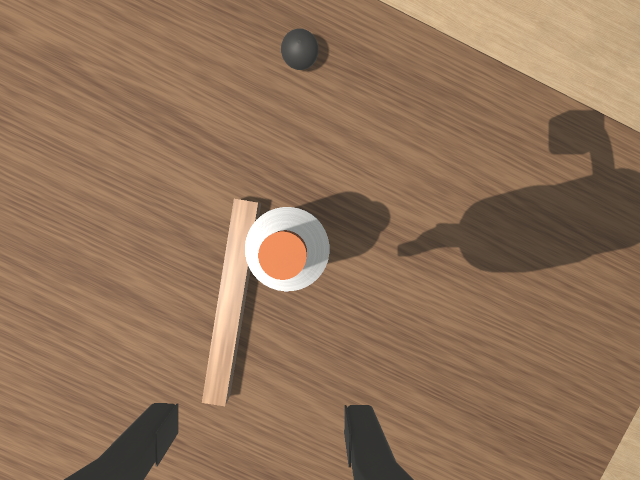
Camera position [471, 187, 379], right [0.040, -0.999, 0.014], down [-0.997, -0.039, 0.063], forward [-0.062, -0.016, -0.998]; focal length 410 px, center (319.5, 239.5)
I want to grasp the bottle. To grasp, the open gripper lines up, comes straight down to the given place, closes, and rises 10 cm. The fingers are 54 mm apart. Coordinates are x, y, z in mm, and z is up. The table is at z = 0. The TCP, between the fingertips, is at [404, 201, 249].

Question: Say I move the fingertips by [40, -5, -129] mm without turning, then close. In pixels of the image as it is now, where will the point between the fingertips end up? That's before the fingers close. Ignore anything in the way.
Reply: [297, 256]

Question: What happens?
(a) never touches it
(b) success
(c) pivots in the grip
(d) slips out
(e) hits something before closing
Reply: b

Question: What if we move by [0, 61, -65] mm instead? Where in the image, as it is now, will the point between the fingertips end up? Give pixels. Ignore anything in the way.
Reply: [153, 347]

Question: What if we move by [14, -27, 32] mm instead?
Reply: [355, 432]

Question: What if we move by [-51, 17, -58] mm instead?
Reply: [238, 461]

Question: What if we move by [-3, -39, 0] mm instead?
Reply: [381, 430]

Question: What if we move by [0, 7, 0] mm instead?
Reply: [240, 418]

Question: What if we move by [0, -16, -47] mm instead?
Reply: [312, 366]
